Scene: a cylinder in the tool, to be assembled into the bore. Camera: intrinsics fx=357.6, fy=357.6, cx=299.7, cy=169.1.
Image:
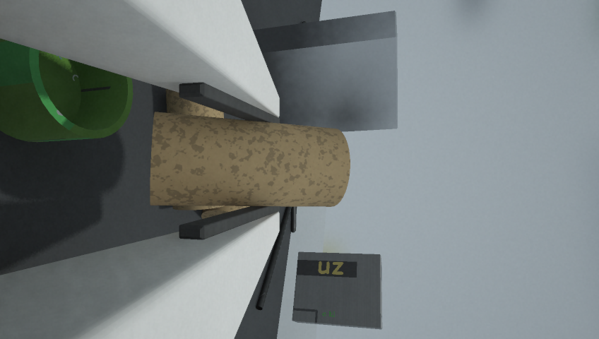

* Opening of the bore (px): (89, 76)
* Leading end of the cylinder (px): (152, 158)
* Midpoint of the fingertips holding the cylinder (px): (272, 164)
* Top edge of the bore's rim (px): (79, 20)
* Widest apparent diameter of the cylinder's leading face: 94 px
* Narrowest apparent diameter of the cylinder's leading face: 4 px
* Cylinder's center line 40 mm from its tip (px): (323, 167)
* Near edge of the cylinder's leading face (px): (150, 170)
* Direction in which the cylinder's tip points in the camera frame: [-0.94, -0.04, -0.35]
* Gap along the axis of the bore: 13 mm
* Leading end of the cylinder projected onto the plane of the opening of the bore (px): (101, 160)

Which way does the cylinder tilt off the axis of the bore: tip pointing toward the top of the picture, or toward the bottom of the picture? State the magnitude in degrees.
Up, 10.3°

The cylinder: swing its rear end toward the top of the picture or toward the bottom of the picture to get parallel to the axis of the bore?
Up

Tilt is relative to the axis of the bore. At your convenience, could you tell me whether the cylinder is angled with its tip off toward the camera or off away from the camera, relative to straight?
Toward

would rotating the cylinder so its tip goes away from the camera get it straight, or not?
yes
